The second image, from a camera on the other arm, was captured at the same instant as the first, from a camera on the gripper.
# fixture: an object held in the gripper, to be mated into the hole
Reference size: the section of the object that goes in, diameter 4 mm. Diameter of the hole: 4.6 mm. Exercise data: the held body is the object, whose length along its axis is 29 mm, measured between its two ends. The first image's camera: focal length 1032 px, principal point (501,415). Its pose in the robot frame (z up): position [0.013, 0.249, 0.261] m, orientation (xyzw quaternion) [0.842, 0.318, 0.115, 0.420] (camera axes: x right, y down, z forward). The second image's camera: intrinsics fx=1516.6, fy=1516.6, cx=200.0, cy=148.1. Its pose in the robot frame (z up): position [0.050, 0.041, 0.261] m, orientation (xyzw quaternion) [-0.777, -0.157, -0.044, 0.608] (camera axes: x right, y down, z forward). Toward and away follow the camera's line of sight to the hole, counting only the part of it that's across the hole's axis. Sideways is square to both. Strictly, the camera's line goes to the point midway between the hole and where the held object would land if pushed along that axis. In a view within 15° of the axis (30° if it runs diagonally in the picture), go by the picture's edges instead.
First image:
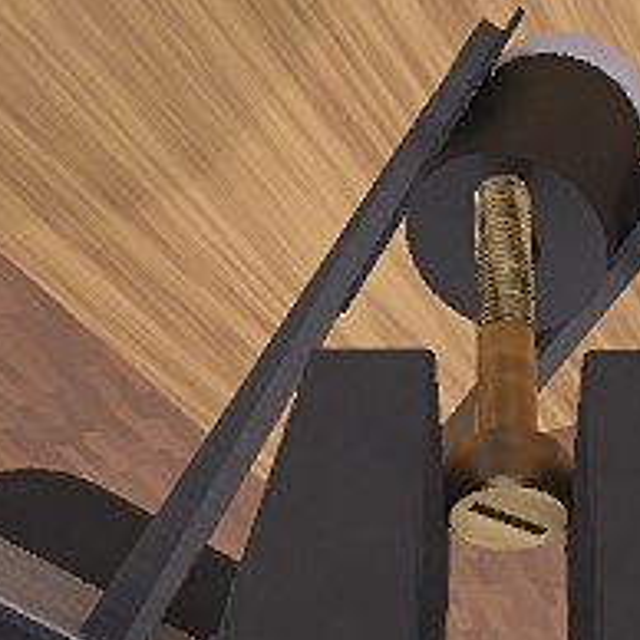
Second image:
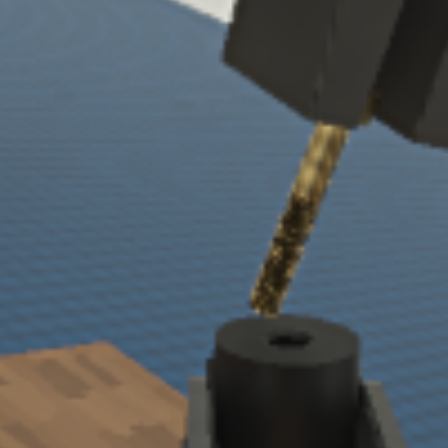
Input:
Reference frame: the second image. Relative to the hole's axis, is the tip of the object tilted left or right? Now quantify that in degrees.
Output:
18° left
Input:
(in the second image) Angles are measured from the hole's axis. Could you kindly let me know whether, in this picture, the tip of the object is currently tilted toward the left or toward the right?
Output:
The tip is tilted toward the left.
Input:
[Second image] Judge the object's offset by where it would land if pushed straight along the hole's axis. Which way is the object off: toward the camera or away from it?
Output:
Away from the camera, 5.0 mm.
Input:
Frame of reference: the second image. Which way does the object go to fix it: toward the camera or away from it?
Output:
Toward the camera, 5.0 mm.
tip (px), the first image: (502,194)
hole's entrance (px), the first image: (504,248)
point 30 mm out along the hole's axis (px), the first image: (377,523)
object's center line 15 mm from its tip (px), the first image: (505,344)
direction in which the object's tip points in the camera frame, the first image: [-0.01, -0.79, 0.61]
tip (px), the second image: (262,309)
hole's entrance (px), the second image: (287,338)
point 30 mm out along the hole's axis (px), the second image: (299,76)
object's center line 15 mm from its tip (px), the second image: (308,192)
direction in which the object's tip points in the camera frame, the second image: [-0.34, 0.92, 0.22]
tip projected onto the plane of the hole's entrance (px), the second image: (262,322)
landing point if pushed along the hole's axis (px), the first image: (508,183)
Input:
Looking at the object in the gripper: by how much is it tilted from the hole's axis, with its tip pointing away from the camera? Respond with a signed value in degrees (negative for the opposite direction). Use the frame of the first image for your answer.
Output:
-3
